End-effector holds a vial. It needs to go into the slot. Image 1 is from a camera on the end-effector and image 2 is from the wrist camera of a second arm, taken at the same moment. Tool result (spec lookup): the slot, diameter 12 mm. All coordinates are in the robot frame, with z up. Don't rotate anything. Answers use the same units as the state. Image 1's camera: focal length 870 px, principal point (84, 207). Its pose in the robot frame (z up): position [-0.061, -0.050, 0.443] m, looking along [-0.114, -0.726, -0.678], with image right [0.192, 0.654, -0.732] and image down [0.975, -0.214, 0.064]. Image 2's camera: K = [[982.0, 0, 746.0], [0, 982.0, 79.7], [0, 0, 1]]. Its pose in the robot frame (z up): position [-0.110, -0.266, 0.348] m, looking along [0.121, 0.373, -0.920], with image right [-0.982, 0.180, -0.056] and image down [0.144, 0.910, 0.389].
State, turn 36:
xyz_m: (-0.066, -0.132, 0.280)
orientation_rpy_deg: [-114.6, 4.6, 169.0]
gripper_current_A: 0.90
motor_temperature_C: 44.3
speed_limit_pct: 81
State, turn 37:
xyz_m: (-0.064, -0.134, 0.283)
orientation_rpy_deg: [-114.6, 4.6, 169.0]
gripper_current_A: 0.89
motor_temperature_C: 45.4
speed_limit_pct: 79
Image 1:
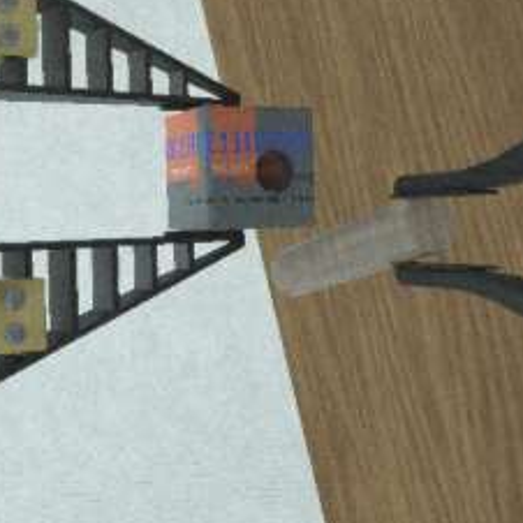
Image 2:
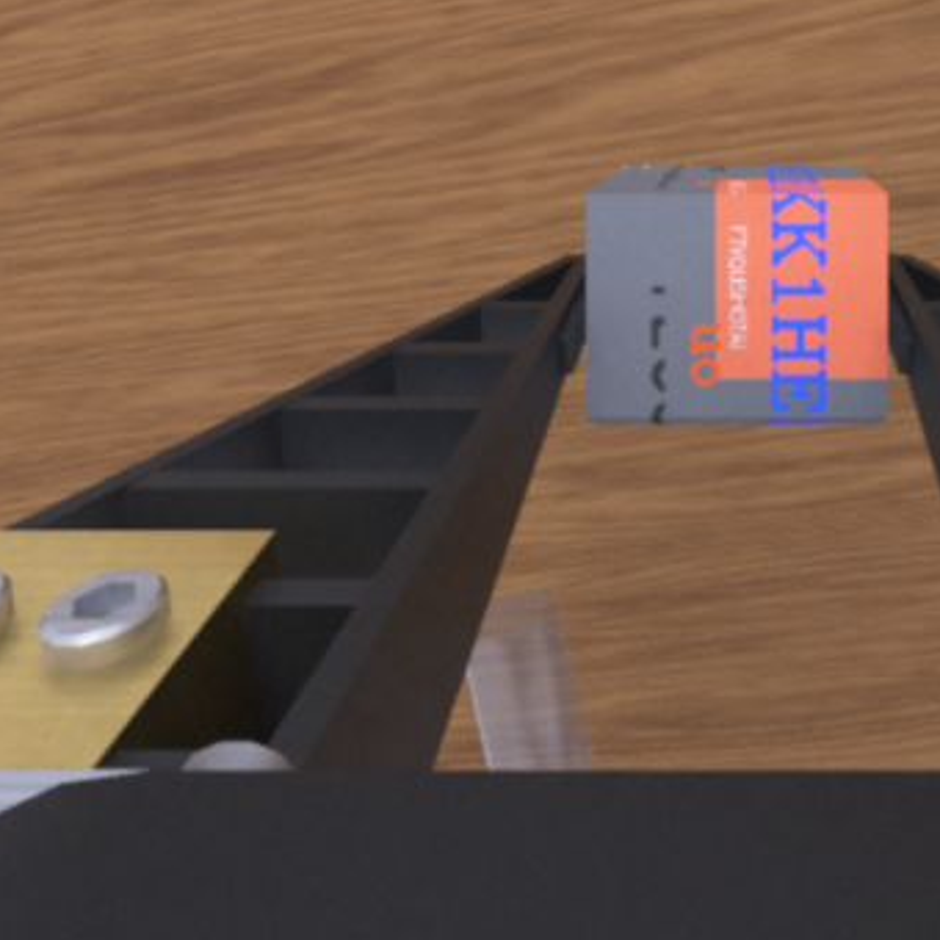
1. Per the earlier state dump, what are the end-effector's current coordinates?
(-0.064, -0.134, 0.283)
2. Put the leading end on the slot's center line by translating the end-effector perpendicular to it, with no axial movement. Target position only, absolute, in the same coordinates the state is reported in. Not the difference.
(-0.088, -0.125, 0.270)
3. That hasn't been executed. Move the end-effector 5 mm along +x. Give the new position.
(-0.059, -0.134, 0.283)
